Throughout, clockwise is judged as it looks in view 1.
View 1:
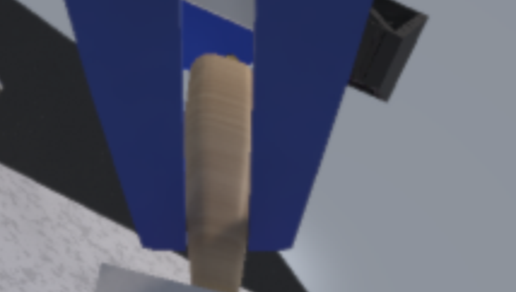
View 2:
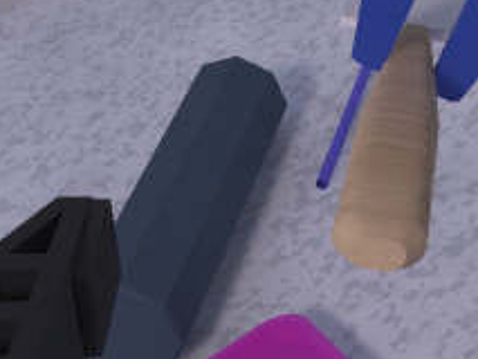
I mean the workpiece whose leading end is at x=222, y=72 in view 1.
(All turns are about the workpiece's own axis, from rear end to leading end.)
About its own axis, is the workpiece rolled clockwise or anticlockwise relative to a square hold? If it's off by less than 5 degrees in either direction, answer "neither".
clockwise
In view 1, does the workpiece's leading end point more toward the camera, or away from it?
away
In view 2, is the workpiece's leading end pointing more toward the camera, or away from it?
toward
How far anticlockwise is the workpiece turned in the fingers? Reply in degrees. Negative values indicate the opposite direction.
-16
